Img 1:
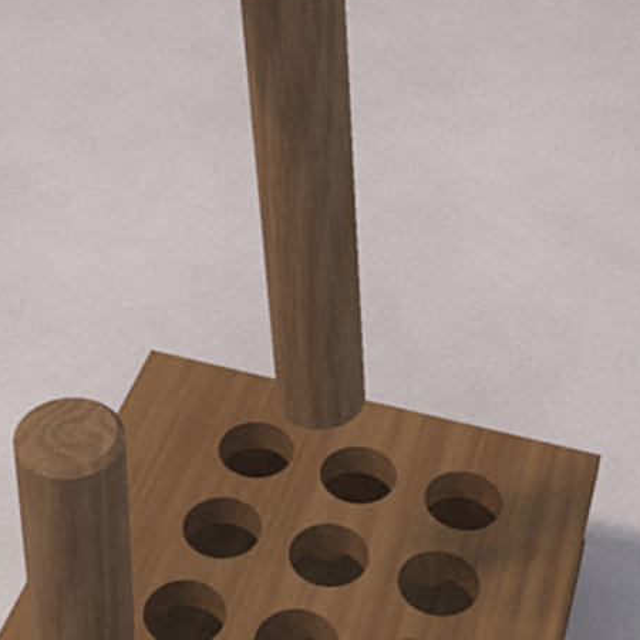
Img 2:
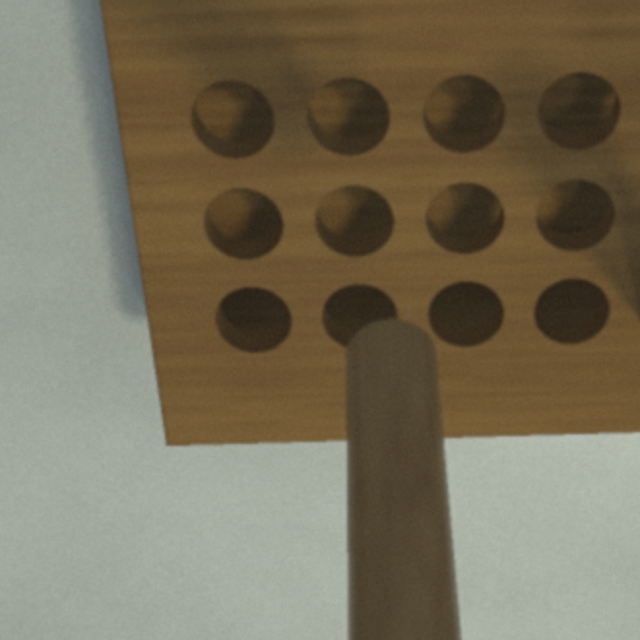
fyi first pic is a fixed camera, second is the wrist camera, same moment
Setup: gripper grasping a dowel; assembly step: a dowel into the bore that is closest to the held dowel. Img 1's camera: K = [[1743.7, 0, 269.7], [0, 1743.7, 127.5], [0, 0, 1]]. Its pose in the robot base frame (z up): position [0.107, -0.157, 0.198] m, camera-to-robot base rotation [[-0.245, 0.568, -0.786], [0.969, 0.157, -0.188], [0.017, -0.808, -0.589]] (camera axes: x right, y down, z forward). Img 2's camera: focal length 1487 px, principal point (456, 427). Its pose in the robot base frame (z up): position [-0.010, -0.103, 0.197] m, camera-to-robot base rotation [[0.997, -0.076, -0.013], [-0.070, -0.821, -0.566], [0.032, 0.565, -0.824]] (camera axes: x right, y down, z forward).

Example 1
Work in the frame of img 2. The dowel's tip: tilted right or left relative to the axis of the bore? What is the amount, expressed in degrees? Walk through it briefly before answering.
Tip at (391, 352)
30 mm back along its center line: (401, 562)
If it were straight, that would be at (389, 541)
The difference has a component of 12.4 px right
At about 11.93 px/mm, that's 12.4 / 11.93 = 1.0 mm
Its tail end leans asin(1.0 / 30) = 2° that way, so its tip points left
Final answer: 2° left
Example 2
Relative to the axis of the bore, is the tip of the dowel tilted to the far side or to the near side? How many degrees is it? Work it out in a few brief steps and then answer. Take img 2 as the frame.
Tip at (391, 352)
30 mm back along its center line: (401, 562)
If it were straight, that would be at (389, 541)
The difference has a component of 21.6 px to the far side
At about 9.28 px/mm, that's 21.6 / 9.28 = 2.3 mm
Its tail end leans asin(2.3 / 30) = 4° that way, so its tip points to the near side
Final answer: 4° to the near side
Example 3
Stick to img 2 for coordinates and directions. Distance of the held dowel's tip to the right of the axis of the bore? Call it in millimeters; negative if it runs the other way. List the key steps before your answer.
Tip at (391, 352), bore at (354, 221)
Gap along the axis ≈ 28.1 mm
Pushed straight in, it lands at (391, 225)
Its miss has a component of 37.5 px right
Scale that way ≈ 8.68 px/mm
Offset = 37.5 / 8.68 = 4.3 mm
Final answer: 4.3
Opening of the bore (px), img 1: (328, 554)
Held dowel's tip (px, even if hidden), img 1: (321, 402)
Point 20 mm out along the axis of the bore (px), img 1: (335, 430)
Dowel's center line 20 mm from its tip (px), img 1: (311, 252)
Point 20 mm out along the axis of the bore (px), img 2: (349, 308)
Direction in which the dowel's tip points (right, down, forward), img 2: [-0.06, -0.63, 0.78]
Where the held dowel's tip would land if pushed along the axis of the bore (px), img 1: (313, 582)
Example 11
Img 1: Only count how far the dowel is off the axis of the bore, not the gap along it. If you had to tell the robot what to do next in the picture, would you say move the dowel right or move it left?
I'd say move it right.
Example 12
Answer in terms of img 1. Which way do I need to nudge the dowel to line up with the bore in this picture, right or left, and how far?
Right, 1.6 mm
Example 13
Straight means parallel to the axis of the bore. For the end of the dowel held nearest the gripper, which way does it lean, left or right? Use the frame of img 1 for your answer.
left
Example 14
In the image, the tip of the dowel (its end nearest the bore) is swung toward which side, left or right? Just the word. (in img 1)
right
